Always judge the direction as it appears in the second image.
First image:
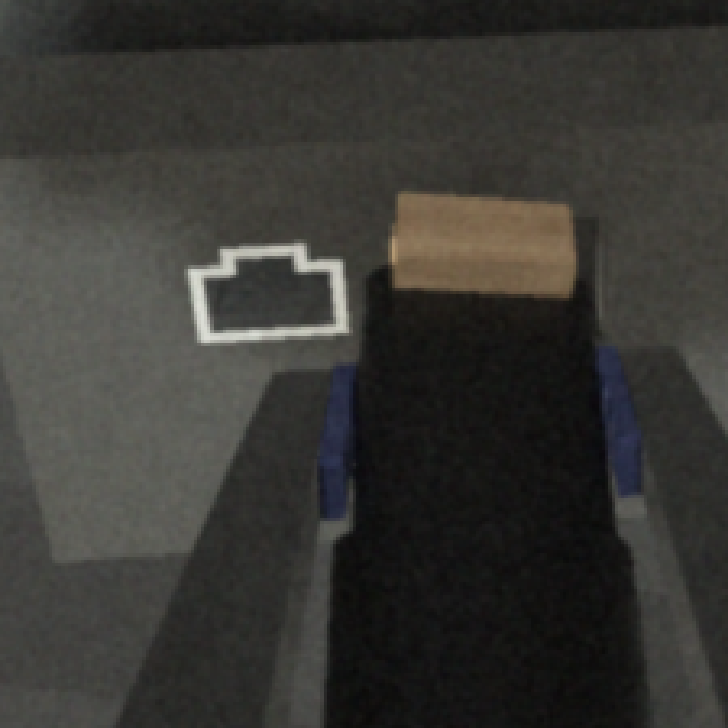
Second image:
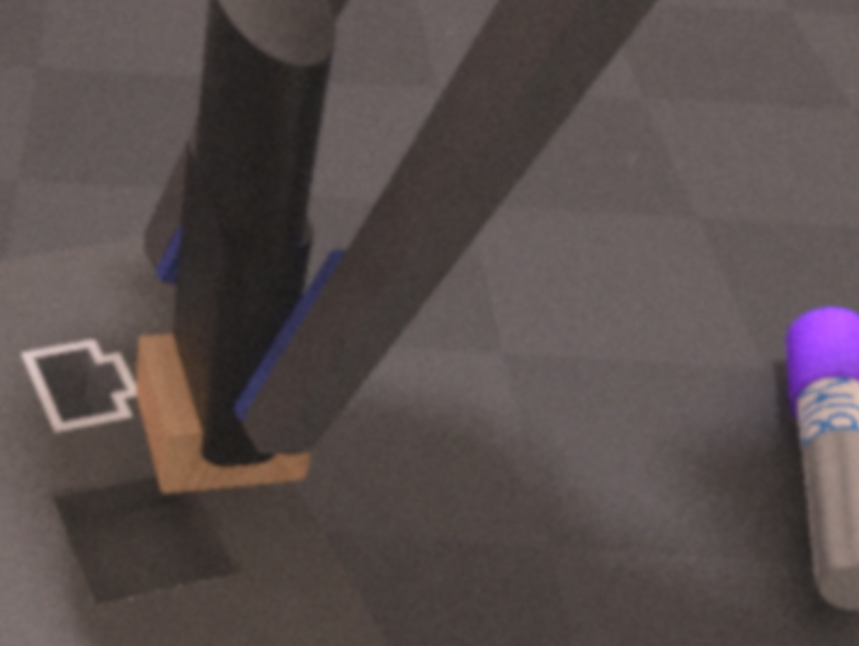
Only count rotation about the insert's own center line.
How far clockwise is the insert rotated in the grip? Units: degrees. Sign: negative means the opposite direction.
+9

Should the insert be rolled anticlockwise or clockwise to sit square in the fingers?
anticlockwise

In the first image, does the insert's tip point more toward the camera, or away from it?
away
